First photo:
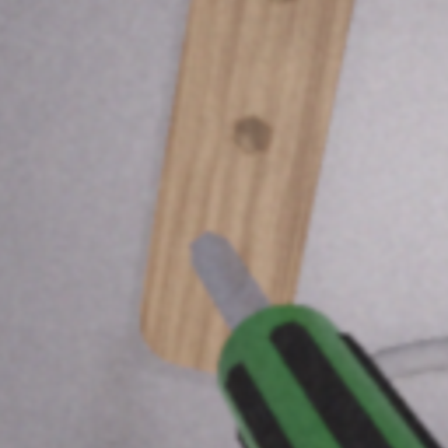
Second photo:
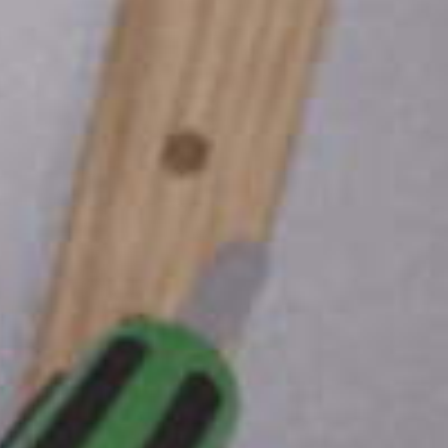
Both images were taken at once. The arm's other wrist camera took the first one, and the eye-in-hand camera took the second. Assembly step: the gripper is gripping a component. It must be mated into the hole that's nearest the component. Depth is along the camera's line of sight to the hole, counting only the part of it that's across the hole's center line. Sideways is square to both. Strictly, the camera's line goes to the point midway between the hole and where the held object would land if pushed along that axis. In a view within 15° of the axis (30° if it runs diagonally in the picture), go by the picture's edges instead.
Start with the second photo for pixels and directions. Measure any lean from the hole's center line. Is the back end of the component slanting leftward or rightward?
It slants leftward.
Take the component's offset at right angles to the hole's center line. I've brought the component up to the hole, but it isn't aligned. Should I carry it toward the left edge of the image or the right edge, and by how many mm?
The left edge, 1.5 mm
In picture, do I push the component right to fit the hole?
No
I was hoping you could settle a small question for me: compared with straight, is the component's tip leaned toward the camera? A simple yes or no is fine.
No
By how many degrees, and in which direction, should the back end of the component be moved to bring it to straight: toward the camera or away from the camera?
9°, away from the camera
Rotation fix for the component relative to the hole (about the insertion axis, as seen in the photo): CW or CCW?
CW
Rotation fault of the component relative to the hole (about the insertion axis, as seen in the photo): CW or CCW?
CCW
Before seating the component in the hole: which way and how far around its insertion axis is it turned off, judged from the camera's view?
counterclockwise 13°
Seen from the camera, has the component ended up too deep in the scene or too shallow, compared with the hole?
Too shallow
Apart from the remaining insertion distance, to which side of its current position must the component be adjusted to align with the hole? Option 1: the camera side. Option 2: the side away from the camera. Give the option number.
2
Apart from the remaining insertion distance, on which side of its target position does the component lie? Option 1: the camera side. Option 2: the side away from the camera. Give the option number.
1
